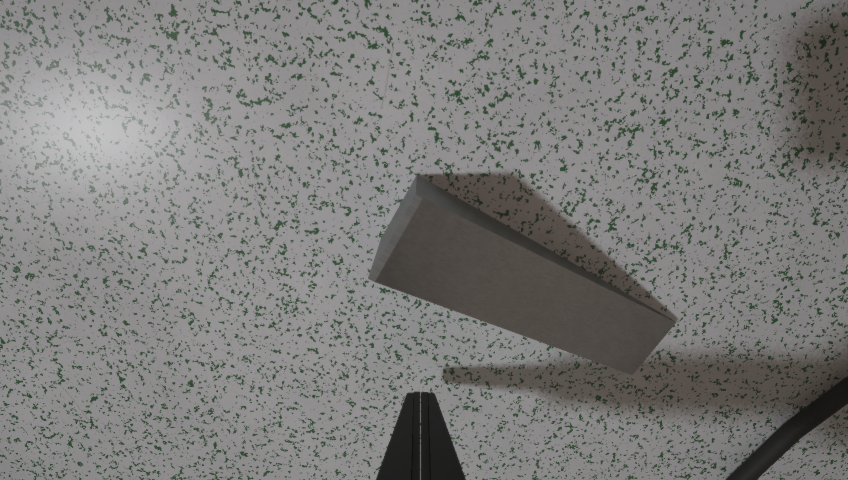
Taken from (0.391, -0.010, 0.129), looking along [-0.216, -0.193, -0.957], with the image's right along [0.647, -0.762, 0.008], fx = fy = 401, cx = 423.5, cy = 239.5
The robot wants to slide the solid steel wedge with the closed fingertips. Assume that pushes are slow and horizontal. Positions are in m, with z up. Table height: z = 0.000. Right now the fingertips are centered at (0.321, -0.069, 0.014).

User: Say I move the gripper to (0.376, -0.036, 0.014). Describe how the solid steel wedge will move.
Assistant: It slides, and turns clockwise by about 25° (seen from above).
